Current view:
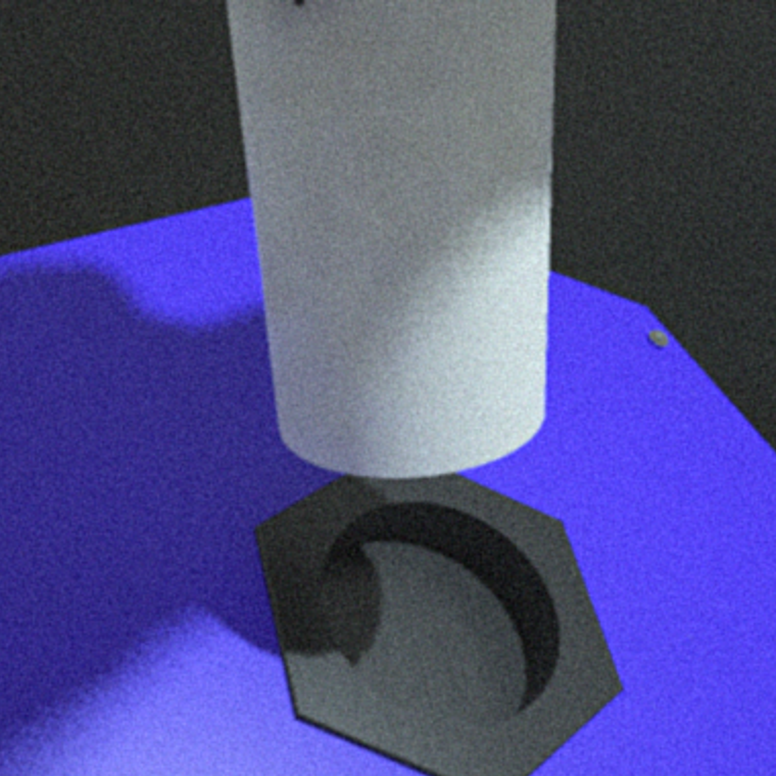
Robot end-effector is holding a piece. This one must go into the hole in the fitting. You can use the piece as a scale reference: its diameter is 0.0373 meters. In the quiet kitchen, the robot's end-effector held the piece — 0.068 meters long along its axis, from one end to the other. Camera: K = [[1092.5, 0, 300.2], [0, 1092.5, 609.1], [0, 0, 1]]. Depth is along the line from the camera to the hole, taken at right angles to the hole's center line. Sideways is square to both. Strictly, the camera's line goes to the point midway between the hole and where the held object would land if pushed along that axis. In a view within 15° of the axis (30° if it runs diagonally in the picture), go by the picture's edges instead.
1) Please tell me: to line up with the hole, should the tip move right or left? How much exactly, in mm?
Right, 21.0 mm
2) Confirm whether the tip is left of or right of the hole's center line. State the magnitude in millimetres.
Left, 21.0 mm
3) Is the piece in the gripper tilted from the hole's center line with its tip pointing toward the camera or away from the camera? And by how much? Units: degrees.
Toward, 12.0 degrees
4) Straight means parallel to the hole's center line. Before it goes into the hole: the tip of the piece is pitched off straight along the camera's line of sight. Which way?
Toward the lens
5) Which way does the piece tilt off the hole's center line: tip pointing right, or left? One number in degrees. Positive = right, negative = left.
30.9
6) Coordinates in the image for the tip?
[410, 414]
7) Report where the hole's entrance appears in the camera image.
[443, 607]
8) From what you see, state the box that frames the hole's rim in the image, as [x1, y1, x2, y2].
[321, 501, 560, 725]
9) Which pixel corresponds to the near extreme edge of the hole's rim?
[386, 699]
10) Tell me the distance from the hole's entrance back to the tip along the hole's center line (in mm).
33.4 mm
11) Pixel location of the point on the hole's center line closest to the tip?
[534, 493]
